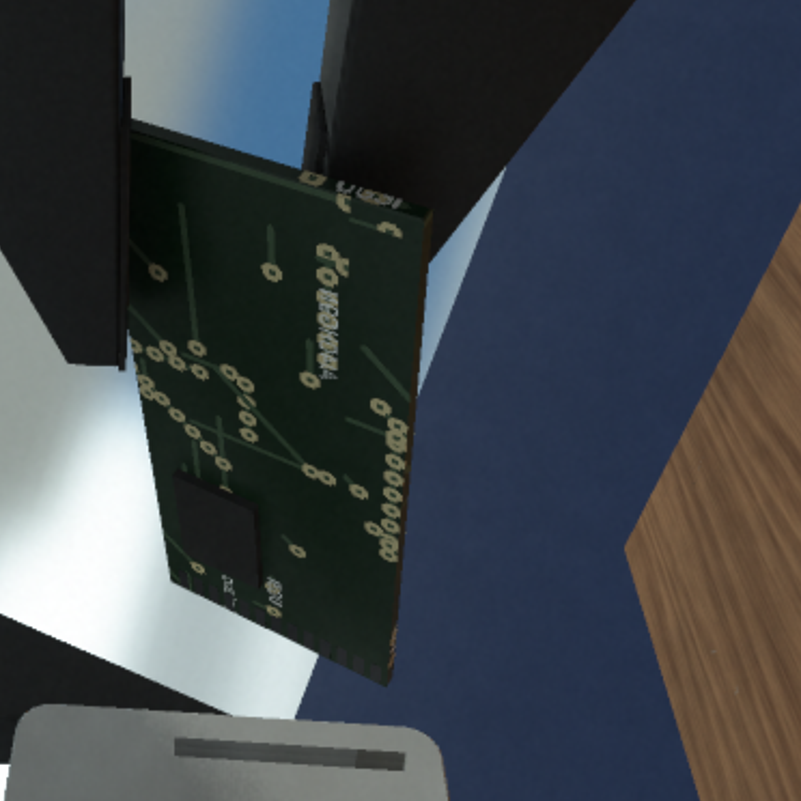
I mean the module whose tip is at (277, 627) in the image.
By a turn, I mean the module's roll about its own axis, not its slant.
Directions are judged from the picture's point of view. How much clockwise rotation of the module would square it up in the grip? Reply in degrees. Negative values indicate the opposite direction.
-31
